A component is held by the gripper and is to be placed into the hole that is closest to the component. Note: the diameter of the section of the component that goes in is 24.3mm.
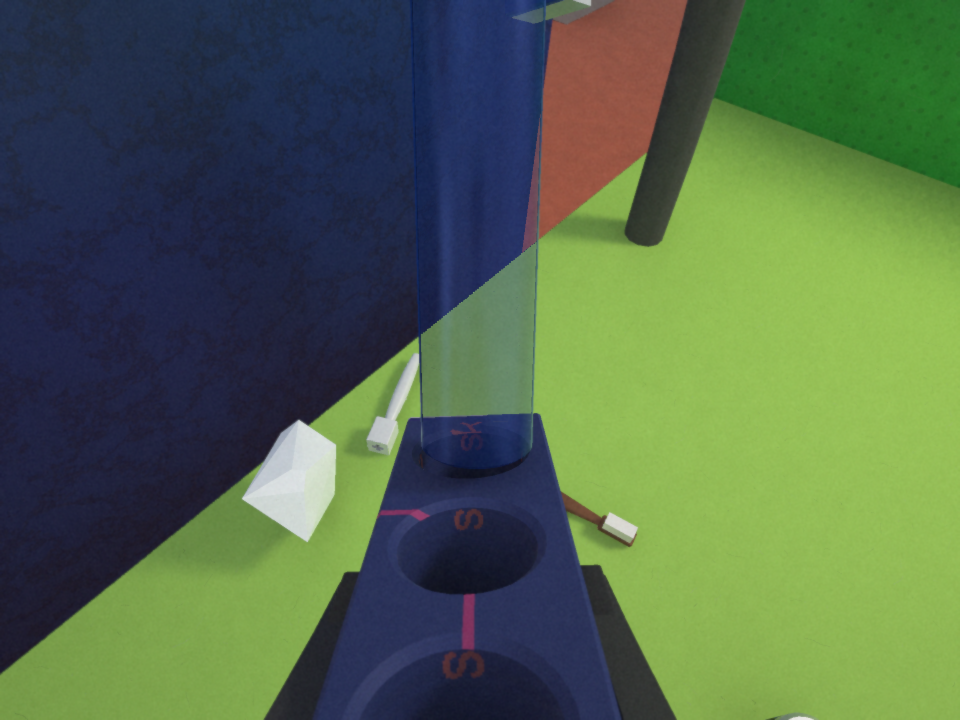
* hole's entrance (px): (470, 449)
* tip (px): (476, 446)
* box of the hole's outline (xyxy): [418, 427, 523, 475]
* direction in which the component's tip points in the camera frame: [0.00, 0.97, 0.26]
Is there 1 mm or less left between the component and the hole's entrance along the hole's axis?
no
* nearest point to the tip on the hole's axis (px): (469, 430)
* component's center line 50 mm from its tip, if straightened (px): (467, 211)
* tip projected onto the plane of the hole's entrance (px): (477, 466)
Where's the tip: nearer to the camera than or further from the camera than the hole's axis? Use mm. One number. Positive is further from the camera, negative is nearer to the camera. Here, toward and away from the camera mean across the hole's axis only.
-8.7
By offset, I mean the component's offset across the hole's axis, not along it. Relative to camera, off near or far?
Near
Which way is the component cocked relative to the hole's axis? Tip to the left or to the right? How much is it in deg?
left, 2°
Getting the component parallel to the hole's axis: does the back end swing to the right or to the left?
left
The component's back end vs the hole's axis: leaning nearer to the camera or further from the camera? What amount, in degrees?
further, 2°
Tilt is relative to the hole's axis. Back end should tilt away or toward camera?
toward
